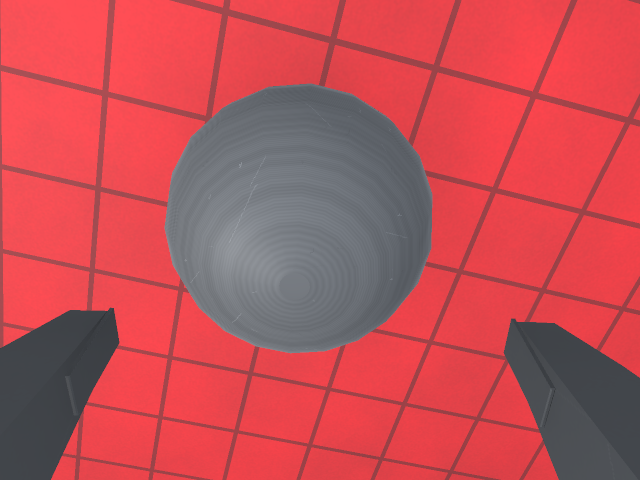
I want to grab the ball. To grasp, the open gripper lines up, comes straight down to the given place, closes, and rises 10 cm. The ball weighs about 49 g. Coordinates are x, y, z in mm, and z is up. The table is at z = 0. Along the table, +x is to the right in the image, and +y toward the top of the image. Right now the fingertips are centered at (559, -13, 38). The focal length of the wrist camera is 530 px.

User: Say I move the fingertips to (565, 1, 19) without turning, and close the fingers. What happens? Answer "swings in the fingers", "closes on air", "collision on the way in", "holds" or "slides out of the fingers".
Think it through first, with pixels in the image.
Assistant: Open fingertips: (160, 226) and (516, 236)
Their height above the table: 19 mm
Way in: clear.
The fingers overlap it by 34 mm from their tips.
Width at the pads: 53 mm
Once gripped, the pads press on it about 10° from head-on.
Weight: about 49 g
Center of mass: (300, 219), 6 mm horizontally from the middle of where it's gripped
The pads can hold that.
Answer: holds

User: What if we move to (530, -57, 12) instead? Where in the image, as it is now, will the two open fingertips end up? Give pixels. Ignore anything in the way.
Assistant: (71, 402) and (351, 409)
